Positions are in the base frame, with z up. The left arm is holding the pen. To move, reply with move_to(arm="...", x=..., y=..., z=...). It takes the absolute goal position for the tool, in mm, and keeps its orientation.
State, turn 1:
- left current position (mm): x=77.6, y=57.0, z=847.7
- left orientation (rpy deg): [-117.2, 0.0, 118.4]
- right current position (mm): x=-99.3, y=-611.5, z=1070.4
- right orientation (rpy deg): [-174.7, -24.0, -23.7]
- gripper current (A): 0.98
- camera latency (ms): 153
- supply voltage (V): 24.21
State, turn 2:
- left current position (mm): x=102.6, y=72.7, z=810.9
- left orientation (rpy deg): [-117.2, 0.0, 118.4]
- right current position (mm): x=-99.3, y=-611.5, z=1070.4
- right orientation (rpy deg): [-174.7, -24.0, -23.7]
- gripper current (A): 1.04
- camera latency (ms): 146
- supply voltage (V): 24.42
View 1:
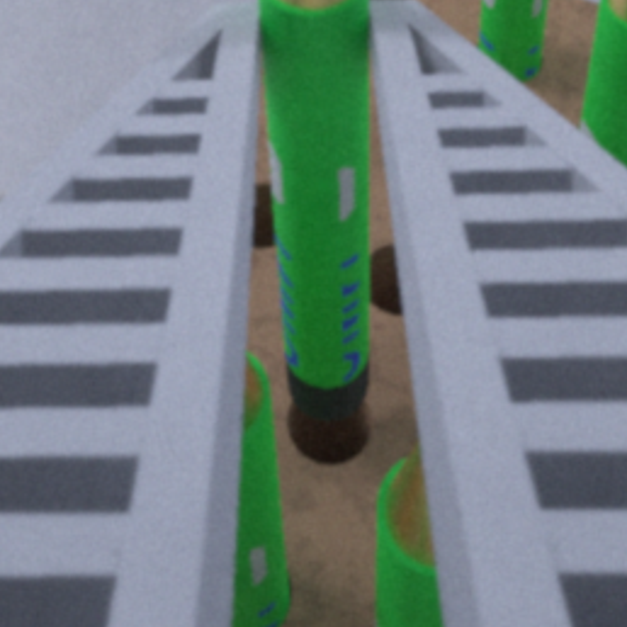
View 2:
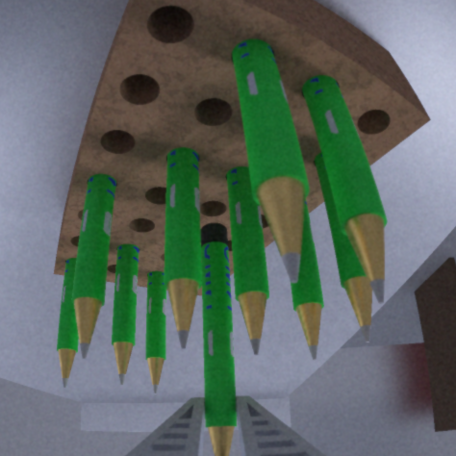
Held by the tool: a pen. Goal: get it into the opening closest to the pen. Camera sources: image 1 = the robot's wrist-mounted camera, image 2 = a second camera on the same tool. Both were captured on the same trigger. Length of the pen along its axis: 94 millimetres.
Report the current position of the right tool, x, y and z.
x=-99.3, y=-611.5, z=1070.4
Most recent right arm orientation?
[-174.7, -24.0, -23.7]
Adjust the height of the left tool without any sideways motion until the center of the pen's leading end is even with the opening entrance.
move_to(arm="left", x=102.6, y=72.7, z=801.5)
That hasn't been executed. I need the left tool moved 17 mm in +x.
move_to(arm="left", x=119.6, y=72.7, z=810.9)
